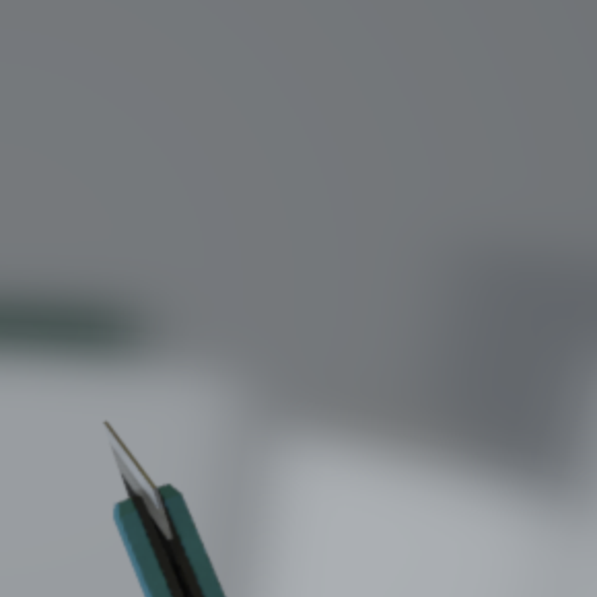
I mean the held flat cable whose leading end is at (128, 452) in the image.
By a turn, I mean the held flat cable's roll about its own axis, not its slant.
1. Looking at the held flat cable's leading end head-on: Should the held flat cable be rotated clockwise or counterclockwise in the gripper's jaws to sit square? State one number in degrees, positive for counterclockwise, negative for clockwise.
-4.2
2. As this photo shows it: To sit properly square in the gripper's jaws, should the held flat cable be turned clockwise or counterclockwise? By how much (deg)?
clockwise, 4.2 degrees
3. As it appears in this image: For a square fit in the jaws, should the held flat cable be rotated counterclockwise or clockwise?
clockwise
